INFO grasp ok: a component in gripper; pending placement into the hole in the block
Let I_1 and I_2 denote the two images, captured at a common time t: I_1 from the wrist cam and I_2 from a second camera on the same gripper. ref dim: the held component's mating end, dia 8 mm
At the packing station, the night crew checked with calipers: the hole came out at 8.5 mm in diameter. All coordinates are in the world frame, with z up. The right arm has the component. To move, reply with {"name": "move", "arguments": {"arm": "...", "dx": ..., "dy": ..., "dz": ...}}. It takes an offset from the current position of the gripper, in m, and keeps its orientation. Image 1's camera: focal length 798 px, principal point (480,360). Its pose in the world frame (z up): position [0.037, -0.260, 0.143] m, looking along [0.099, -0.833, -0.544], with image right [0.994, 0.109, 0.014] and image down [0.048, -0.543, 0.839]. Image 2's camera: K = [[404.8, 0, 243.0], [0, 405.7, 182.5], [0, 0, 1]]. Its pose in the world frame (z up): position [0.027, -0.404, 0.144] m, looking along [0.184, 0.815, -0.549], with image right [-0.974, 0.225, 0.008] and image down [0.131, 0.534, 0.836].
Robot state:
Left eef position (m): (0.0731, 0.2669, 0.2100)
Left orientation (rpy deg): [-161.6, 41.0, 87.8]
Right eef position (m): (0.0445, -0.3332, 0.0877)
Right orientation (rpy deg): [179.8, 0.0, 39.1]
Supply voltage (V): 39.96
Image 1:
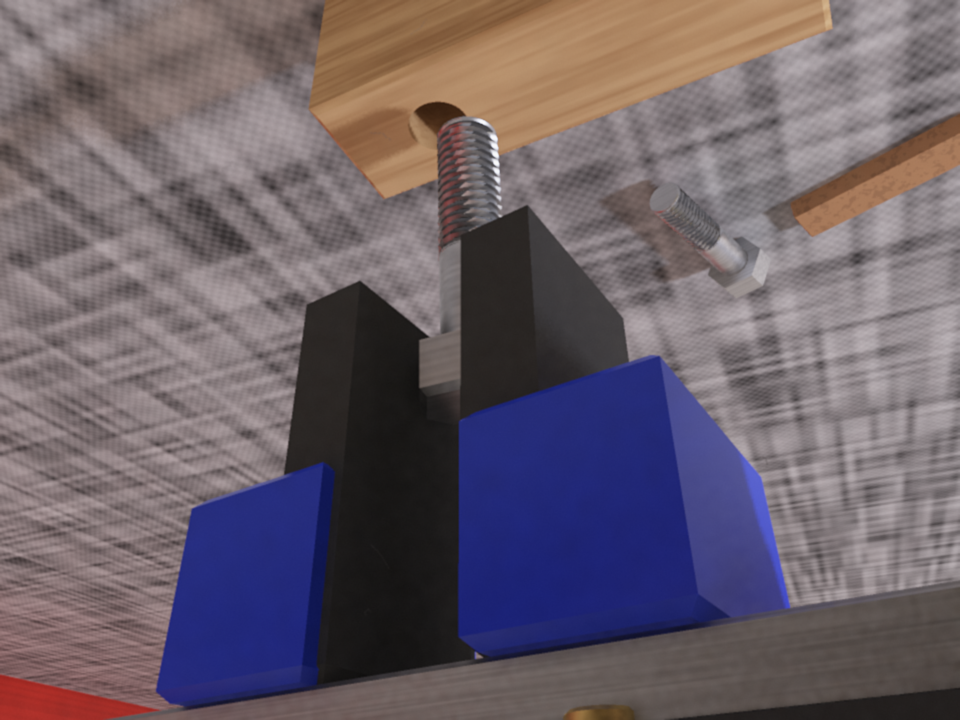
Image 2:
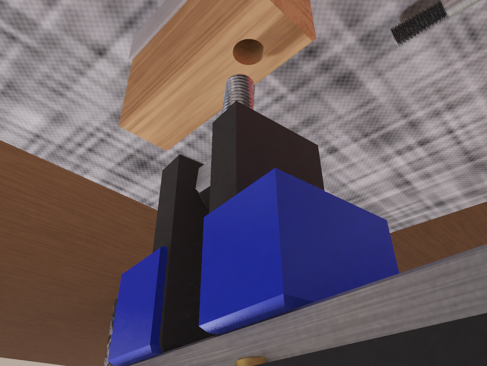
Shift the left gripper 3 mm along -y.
{"name": "move", "arguments": {"arm": "left", "dx": 0.0000, "dy": -0.0030, "dz": 0.0000}}
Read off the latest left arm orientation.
[-161.6, 41.0, 87.8]
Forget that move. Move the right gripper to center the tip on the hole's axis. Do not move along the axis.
{"name": "move", "arguments": {"arm": "right", "dx": -0.0034, "dy": -0.0046, "dz": 0.0000}}
